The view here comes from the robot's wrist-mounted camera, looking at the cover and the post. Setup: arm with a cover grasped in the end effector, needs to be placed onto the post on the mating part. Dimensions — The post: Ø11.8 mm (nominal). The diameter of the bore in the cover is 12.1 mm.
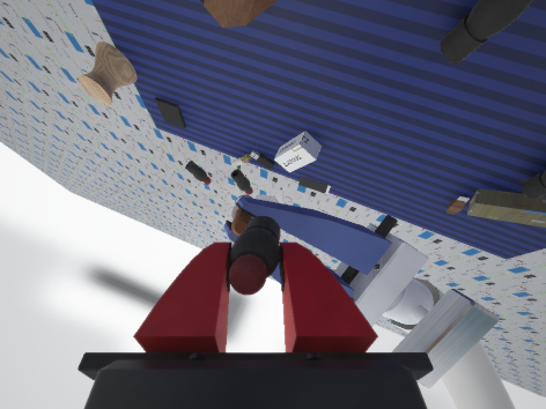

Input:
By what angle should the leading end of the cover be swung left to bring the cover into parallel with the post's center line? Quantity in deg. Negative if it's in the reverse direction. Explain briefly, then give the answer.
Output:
Leading end at (263, 232)
50 mm back along its center line: (246, 278)
If it were straight, that would be at (267, 270)
The difference has a component of 19.7 px left
At about 2.59 px/mm, that's 19.7 / 2.59 = 7.6 mm
Its tail end leans asin(7.6 / 50) = 9° that way, so its leading end points right
=> 9

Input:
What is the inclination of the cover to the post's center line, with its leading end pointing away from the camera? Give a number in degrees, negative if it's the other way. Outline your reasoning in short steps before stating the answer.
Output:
If it were straight, the cover would be seen about 17° from end-on
It's seen about 23° from end-on
Its tail end leans 23 - 17 = 6° away from the camera, so its leading end points toward the camera
=> -6

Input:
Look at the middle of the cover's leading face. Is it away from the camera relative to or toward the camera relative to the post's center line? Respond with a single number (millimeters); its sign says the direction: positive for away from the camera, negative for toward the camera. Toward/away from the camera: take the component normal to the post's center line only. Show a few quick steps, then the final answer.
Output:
Leading end at (263, 232), post at (241, 227)
Gap along the axis ≈ 5.4 mm
Pushed straight on, it lands at (263, 229)
Its miss has a component of 0.7 px away from the camera
Scale that way ≈ 1.65 px/mm
Offset = 0.7 / 1.65 = 0.4 mm
=> 0.4
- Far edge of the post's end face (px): (241, 234)
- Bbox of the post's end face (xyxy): [234, 221, 247, 234]
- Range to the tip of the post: 15.1 cm
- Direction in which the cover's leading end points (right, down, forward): [0.16, -0.42, 0.89]
